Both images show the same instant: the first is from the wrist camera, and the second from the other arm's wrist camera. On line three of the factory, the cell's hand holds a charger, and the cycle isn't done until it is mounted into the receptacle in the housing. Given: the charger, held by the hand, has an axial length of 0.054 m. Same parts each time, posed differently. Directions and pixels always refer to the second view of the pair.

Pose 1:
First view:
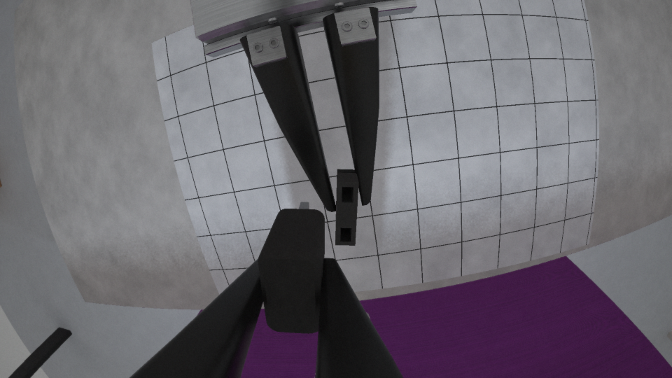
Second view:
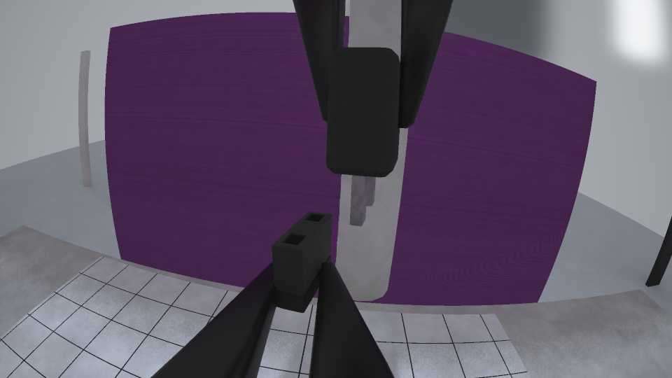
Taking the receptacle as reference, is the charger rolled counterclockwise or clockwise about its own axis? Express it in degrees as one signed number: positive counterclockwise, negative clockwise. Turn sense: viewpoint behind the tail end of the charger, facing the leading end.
0
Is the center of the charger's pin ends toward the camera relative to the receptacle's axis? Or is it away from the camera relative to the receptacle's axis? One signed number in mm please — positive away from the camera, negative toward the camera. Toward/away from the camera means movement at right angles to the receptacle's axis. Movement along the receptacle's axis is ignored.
0
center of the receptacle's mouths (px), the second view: [305, 227]

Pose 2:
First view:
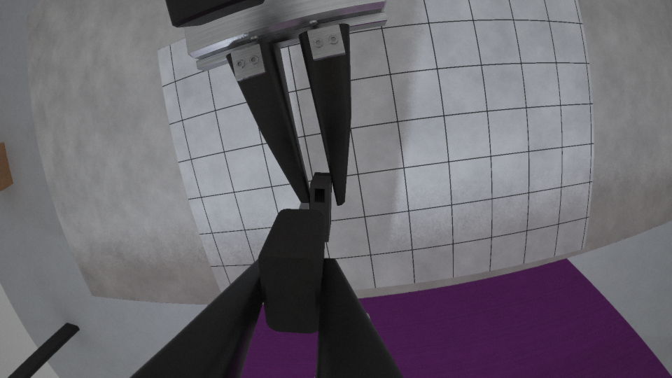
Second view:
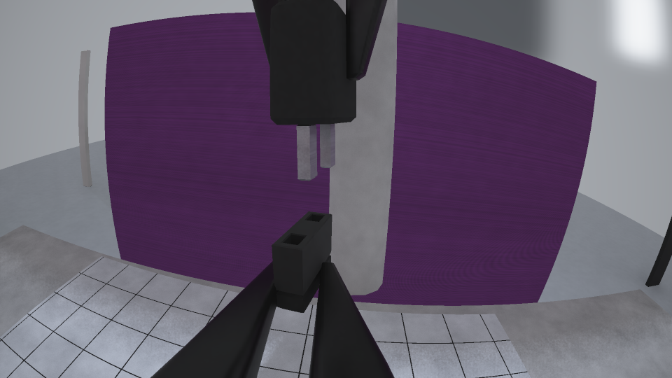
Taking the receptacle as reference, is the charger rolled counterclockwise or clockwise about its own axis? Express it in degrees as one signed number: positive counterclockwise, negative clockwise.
0
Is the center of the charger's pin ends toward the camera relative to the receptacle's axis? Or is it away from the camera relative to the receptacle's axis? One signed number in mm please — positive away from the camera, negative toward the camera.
-2
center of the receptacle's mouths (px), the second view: [305, 227]

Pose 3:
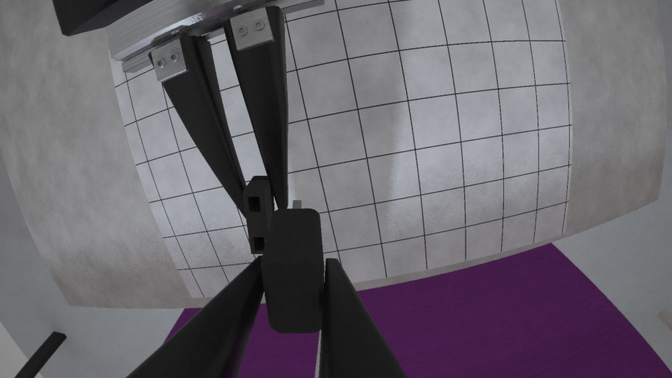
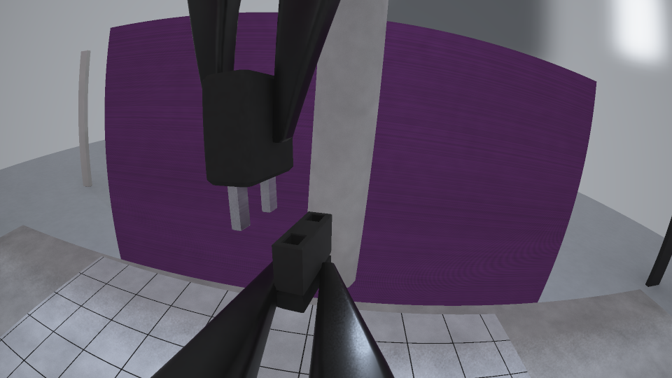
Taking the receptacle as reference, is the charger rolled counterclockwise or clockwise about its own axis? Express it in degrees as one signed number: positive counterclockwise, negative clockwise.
-1
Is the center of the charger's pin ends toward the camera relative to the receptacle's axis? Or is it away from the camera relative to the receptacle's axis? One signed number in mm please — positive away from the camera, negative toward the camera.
10
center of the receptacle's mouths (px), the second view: [305, 227]

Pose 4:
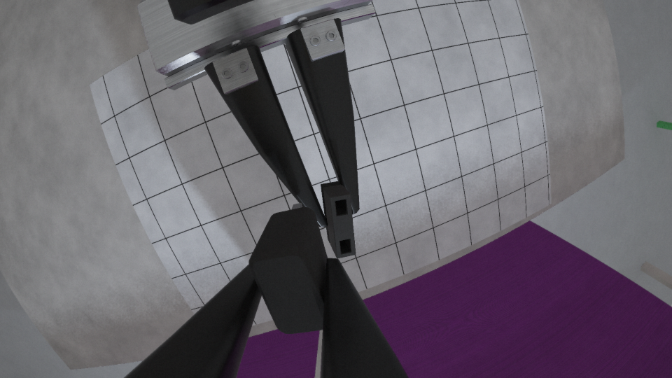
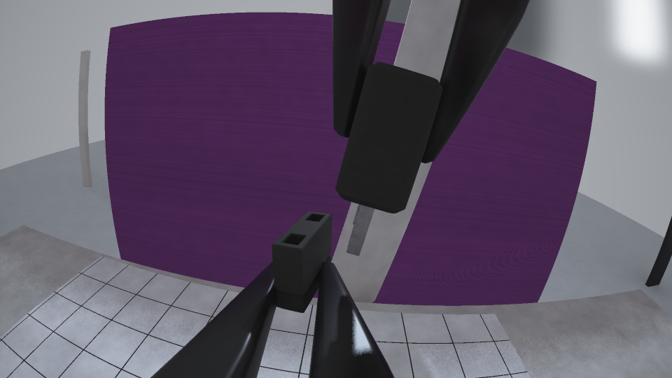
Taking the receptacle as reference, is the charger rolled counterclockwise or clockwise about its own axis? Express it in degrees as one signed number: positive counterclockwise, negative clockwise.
7
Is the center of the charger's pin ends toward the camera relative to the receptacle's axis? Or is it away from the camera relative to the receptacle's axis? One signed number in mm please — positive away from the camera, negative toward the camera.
-8
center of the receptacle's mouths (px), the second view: [305, 227]

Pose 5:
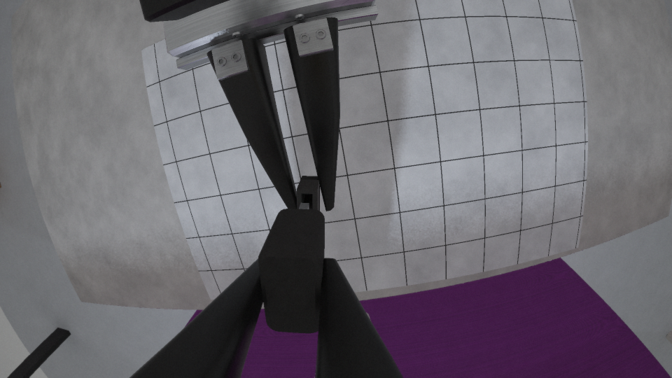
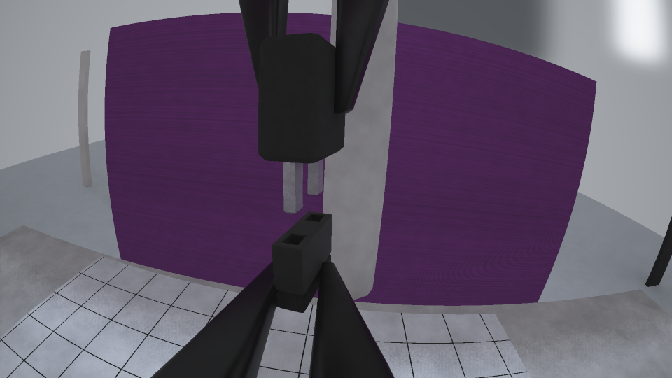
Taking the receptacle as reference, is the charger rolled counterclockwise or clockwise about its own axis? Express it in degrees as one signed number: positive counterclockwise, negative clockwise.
0
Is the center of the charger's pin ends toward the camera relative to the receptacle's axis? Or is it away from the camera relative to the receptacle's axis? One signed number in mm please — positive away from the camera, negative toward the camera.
0
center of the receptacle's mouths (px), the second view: [305, 227]

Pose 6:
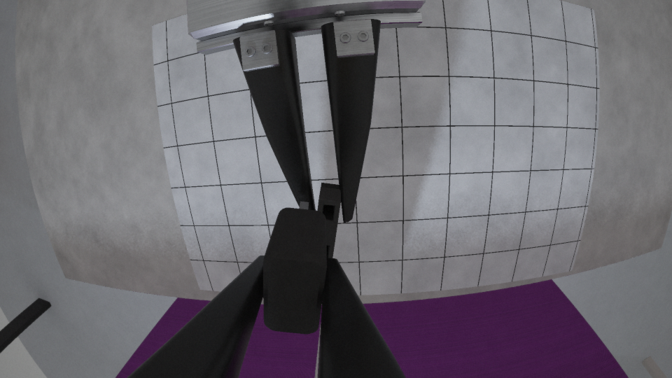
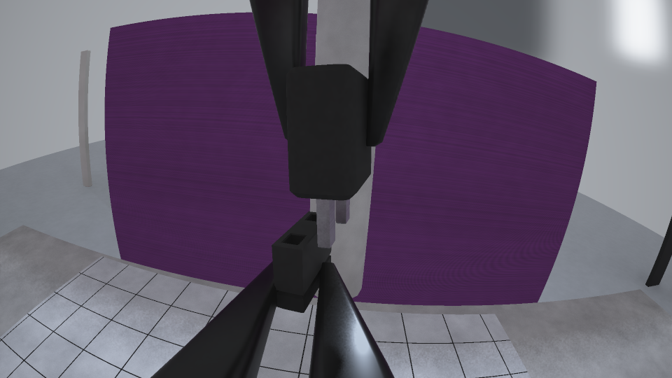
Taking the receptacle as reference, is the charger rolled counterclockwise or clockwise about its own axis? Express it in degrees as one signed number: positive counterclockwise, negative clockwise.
0
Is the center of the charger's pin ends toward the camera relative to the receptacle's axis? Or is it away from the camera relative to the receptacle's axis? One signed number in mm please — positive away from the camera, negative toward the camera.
-5
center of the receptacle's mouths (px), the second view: [305, 227]
